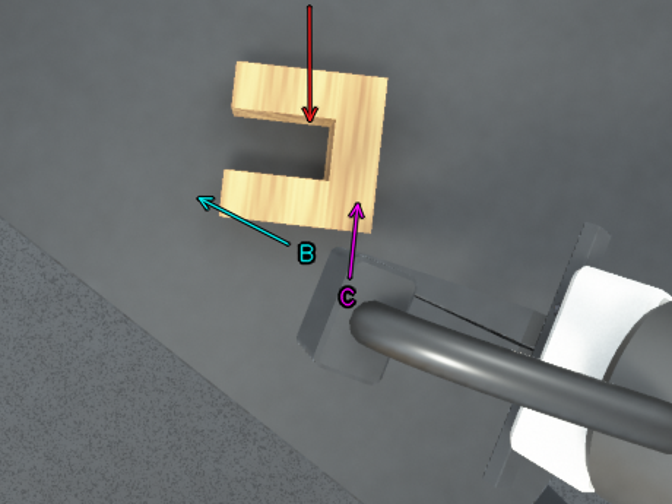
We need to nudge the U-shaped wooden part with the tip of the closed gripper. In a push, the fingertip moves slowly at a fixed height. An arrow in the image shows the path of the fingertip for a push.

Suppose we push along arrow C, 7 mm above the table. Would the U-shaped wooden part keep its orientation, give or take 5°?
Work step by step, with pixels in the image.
The push goes from (349, 277) to (357, 204).
In the image, it goes mostly up.
The center of mass is at (310, 150).
The push's line passes right of the center of mass.
Pushing up, right of the center of mass, turns it counterclockwise.
Answer: No.
